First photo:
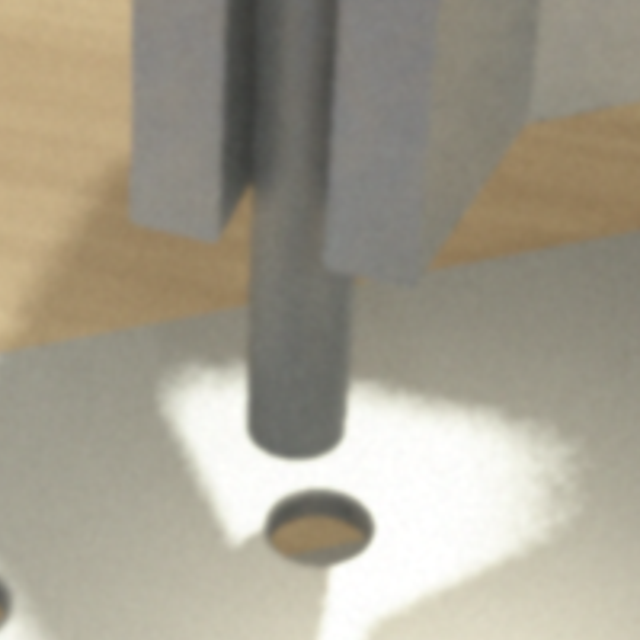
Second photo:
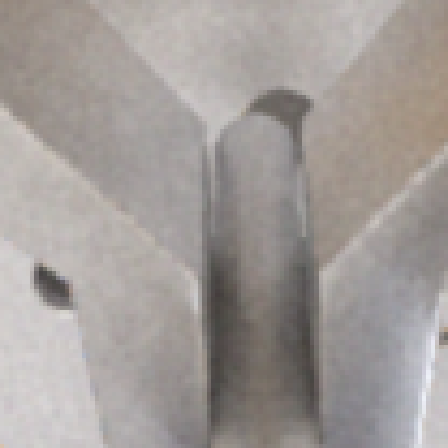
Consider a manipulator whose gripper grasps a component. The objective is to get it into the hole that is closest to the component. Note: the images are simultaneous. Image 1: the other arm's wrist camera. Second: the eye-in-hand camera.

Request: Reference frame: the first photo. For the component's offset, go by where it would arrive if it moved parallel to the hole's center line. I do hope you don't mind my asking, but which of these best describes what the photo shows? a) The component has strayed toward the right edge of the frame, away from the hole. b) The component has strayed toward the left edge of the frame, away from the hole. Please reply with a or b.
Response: b

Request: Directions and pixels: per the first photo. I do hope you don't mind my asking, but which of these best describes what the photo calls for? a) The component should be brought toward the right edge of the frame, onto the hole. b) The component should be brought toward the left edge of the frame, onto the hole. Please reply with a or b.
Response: a

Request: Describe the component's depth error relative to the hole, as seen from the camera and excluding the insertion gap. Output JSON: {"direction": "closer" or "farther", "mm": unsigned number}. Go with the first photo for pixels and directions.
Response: {"direction": "farther", "mm": 2.0}

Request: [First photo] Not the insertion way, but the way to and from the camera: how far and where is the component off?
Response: 2.0 mm too far from the camera

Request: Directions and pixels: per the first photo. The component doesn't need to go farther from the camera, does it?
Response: No, it doesn't.
